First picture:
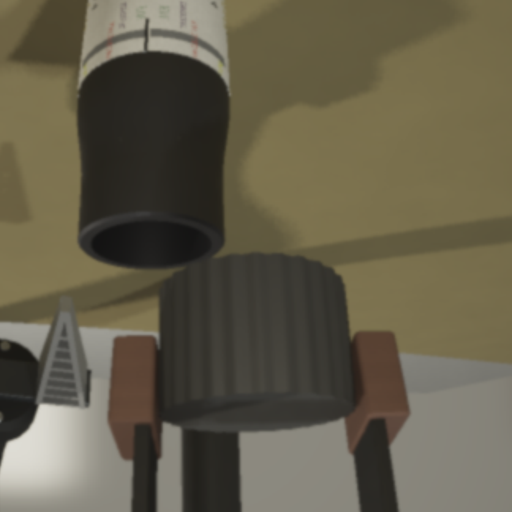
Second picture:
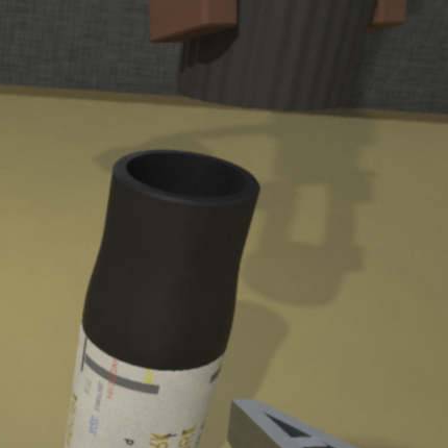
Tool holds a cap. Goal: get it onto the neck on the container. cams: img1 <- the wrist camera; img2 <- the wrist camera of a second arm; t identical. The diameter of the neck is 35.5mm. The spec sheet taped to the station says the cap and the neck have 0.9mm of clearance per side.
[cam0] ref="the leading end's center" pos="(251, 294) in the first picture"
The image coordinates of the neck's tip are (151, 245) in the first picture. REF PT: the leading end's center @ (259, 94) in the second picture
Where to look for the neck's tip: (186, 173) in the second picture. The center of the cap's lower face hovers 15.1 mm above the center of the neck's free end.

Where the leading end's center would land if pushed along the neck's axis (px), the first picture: (249, 231)
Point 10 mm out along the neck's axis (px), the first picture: (150, 285)
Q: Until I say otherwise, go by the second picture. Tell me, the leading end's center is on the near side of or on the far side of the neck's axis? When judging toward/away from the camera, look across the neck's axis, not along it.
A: Far side
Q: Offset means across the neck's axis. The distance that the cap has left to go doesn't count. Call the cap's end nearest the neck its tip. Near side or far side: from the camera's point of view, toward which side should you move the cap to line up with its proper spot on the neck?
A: Near side
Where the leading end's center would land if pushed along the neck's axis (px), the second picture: (243, 156)
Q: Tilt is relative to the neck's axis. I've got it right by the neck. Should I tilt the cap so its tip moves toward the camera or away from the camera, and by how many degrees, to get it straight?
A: Tip away from the camera, 4.3°
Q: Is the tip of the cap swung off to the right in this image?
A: Yes.
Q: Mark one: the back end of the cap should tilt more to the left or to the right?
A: right
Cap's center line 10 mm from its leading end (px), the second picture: (267, 49)
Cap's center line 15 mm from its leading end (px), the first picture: (255, 359)
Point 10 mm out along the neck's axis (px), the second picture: (195, 130)
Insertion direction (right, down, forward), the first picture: [-0.02, -0.99, 0.15]
